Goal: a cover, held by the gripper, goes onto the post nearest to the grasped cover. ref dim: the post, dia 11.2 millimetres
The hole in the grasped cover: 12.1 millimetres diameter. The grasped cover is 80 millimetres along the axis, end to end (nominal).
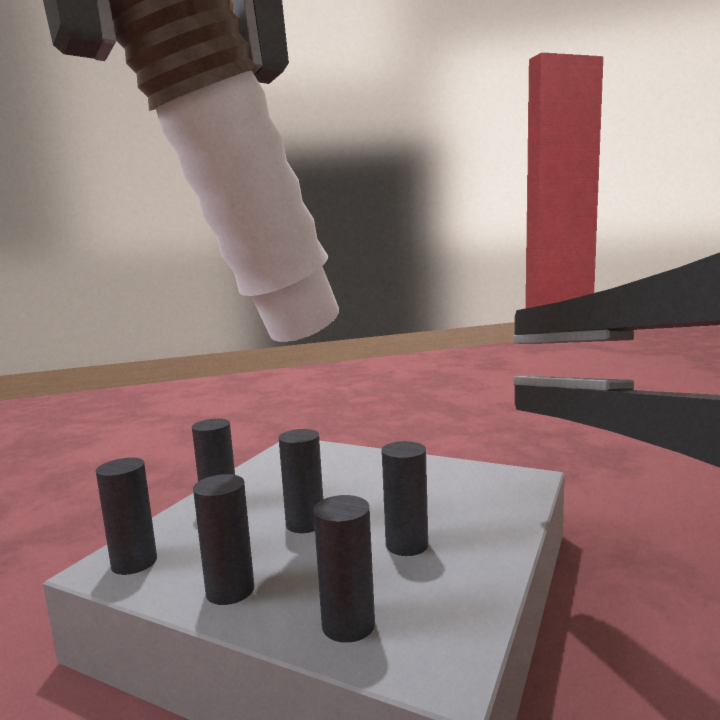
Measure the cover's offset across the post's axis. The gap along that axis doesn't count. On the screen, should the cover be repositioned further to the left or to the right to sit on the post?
It should be repositioned further to the left.

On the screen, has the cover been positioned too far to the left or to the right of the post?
It has been positioned too far to the right.

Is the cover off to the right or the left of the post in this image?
The right

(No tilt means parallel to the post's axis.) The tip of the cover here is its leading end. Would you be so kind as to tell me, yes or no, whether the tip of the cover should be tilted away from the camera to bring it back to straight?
No

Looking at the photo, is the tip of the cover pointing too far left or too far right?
It's pointing too far right.
